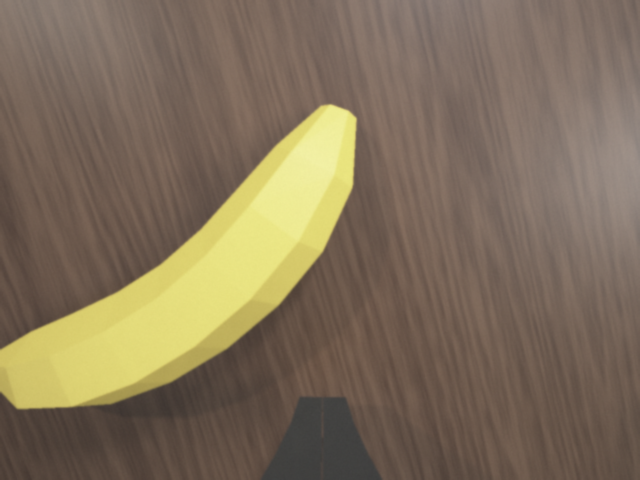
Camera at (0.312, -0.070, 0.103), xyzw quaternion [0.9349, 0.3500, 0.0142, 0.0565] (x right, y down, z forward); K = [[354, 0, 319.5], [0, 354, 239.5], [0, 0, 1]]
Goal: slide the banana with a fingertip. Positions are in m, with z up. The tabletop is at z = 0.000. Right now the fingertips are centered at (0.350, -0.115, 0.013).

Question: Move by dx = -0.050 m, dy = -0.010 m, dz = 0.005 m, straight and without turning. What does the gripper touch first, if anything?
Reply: The banana
